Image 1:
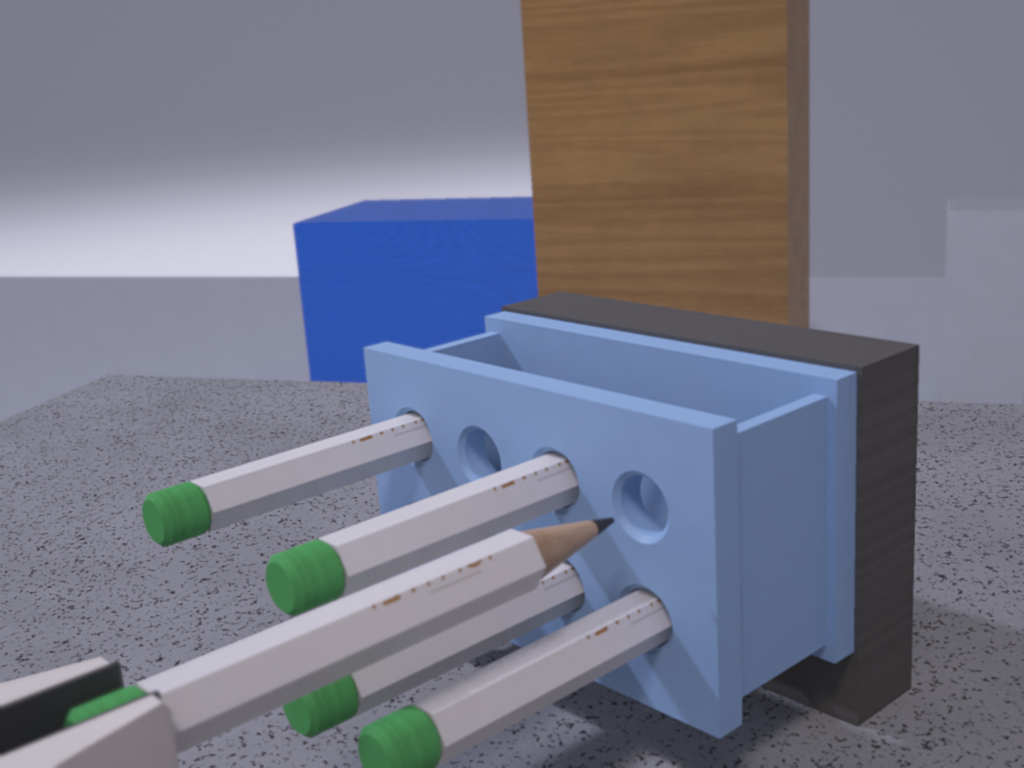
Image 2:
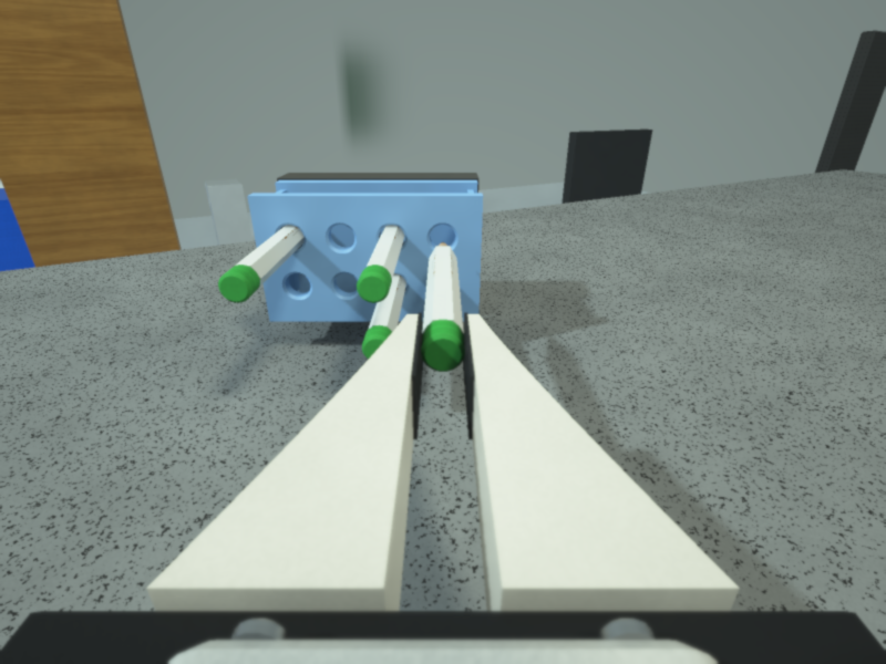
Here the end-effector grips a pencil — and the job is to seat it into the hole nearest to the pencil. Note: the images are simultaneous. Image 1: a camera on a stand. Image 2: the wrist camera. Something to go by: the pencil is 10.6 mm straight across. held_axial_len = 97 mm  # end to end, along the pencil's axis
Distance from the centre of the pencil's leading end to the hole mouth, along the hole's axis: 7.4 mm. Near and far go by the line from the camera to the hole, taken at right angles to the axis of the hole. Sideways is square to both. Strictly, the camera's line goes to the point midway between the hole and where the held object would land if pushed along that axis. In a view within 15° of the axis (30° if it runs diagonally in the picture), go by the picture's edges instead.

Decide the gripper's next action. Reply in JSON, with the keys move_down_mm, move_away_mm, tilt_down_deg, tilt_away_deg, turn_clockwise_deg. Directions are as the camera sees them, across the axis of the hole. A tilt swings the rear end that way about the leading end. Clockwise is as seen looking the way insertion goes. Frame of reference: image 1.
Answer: {"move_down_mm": -0.1, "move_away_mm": 0.2, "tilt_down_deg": 0, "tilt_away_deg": 0, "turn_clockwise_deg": 0}
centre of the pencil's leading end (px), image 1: (612, 520)
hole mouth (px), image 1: (640, 507)
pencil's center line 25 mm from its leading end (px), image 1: (506, 566)
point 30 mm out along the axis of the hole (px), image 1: (516, 560)
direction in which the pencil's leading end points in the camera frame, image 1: [0.74, -0.23, 0.64]
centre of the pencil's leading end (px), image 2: (442, 243)
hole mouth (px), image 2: (442, 238)
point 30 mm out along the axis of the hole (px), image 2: (442, 259)
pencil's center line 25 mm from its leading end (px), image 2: (442, 261)
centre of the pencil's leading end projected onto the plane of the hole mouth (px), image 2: (443, 238)
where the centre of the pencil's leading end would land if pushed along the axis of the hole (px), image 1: (640, 507)
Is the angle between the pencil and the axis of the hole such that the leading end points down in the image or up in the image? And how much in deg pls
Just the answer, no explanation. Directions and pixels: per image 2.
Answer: 0°
